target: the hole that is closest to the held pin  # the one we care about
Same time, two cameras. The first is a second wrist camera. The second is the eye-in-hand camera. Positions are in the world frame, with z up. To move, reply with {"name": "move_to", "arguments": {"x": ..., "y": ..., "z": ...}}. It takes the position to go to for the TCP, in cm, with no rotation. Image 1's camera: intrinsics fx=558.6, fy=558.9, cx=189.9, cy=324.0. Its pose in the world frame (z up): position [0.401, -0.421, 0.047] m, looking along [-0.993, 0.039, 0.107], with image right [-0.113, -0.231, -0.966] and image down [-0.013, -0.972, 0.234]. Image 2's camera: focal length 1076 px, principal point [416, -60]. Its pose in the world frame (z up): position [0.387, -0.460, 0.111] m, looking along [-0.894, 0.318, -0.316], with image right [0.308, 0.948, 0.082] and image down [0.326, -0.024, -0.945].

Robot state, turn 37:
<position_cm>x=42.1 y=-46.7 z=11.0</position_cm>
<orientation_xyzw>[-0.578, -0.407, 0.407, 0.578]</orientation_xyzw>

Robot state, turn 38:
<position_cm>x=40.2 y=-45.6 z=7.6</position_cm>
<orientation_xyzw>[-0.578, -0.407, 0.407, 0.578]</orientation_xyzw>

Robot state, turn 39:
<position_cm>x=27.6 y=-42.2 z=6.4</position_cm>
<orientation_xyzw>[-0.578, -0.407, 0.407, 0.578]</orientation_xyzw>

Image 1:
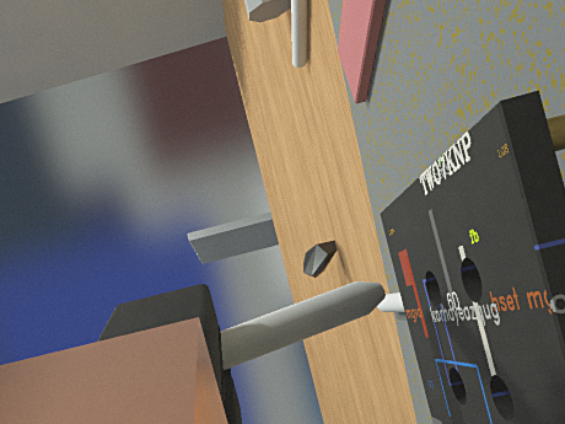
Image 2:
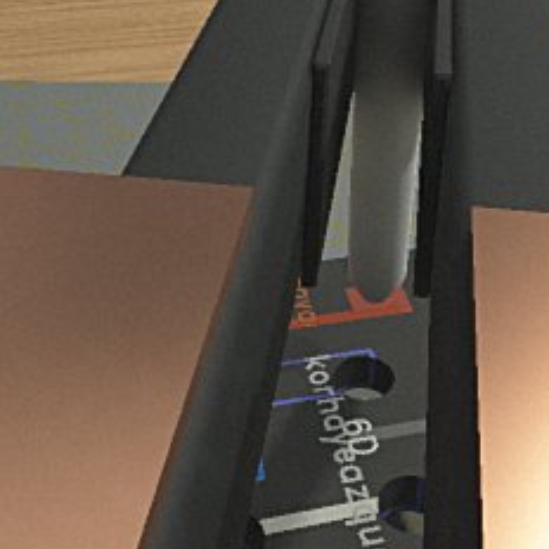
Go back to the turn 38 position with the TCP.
{"name": "move_to", "arguments": {"x": 40.2, "y": -45.6, "z": 7.6}}
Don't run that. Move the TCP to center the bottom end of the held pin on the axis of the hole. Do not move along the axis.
{"name": "move_to", "arguments": {"x": 28.1, "y": -42.4, "z": 6.4}}
